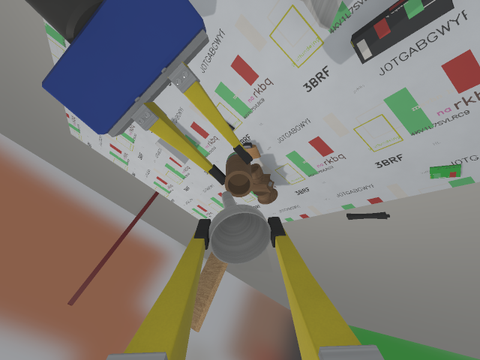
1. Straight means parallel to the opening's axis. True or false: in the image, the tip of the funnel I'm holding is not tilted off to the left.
False
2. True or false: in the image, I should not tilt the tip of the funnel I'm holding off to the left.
True
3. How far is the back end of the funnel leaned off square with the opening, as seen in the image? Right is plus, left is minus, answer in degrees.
10.9°
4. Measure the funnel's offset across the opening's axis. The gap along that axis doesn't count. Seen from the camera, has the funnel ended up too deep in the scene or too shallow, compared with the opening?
Too deep
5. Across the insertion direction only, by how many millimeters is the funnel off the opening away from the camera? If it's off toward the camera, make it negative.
+11.7 mm
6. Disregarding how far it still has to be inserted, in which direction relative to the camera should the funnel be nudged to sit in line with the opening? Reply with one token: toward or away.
toward
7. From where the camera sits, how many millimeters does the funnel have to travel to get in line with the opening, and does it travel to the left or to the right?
11.4 mm, to the right
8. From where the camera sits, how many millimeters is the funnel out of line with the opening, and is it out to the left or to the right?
11.4 mm, to the left
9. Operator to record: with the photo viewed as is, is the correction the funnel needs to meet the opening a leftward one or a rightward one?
Rightward
